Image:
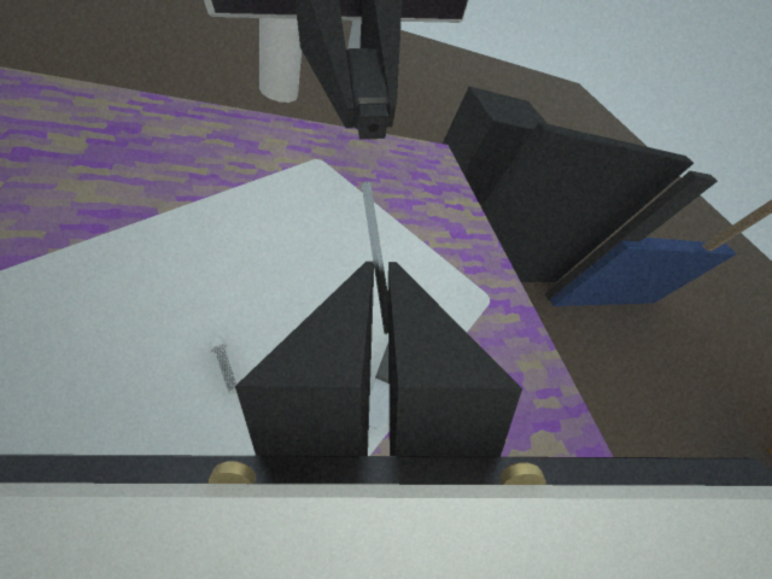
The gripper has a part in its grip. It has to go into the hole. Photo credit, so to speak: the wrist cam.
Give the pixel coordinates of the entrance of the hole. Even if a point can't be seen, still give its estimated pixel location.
(373, 128)
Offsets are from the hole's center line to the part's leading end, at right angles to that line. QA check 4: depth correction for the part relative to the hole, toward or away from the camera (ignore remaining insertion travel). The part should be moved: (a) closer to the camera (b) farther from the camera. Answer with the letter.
a
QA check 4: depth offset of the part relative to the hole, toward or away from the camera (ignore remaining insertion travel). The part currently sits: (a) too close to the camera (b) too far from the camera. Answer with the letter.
b
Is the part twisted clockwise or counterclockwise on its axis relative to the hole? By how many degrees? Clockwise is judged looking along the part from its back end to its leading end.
Unclear from this view: somewhere between 17° clockwise and 19° counterclockwise. I'd look again from closer, or from another side.
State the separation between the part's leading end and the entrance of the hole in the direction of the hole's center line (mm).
20.4 mm
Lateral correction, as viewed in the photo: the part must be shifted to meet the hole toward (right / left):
Right
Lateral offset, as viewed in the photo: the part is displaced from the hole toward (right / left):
Left
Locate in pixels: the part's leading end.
(366, 184)
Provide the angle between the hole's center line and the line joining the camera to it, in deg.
45°
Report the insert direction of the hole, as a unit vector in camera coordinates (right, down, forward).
[-0.17, -0.93, 0.33]
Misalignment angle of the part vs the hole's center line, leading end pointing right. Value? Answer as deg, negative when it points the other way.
2
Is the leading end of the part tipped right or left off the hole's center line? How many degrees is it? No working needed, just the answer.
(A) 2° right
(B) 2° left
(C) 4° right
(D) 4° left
A
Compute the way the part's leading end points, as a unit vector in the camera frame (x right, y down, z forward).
[-0.15, -0.97, 0.20]
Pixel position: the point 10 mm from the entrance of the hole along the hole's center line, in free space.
(378, 151)
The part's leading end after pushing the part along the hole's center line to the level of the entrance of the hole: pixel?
(357, 134)
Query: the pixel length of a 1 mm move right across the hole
3.0
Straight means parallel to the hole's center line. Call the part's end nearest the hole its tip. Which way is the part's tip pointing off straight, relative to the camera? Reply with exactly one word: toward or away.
toward
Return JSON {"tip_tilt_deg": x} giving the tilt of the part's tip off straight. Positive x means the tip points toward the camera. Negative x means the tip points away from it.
{"tip_tilt_deg": 8}
